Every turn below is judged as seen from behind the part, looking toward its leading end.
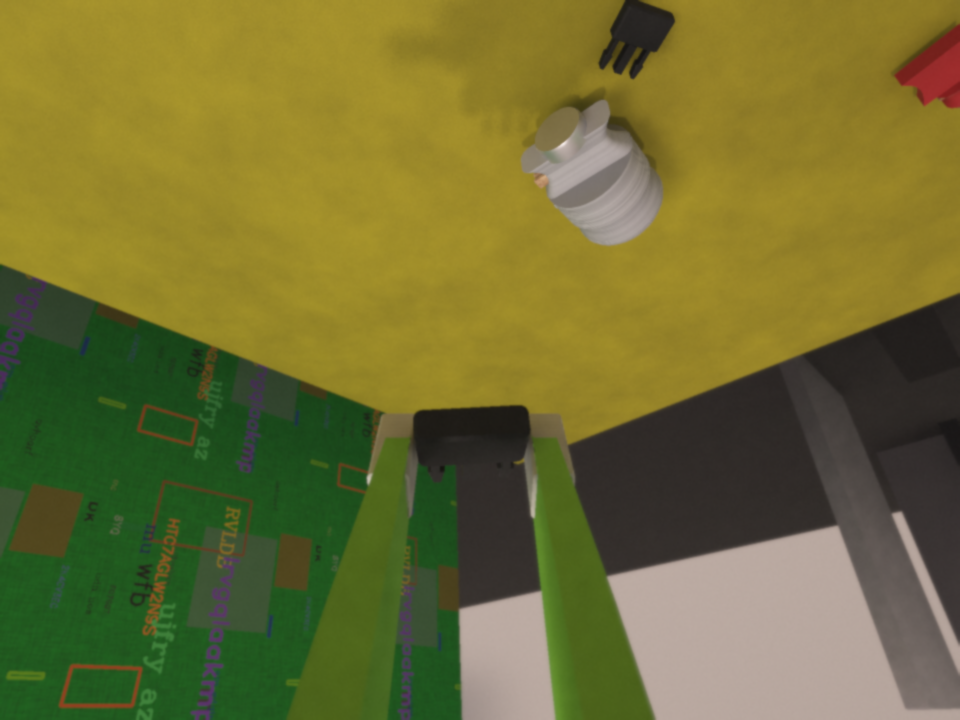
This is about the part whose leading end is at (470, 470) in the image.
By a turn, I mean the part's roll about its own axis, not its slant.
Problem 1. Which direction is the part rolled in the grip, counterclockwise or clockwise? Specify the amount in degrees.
counterclockwise, 4°
